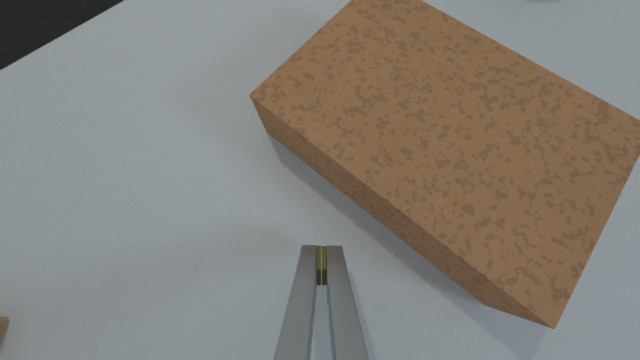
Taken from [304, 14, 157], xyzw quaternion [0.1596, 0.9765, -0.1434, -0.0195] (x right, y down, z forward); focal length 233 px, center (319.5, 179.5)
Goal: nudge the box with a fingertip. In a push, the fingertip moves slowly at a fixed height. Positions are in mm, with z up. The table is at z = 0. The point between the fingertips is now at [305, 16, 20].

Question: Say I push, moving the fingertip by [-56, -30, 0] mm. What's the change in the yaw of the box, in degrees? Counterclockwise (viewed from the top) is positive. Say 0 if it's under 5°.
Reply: 0
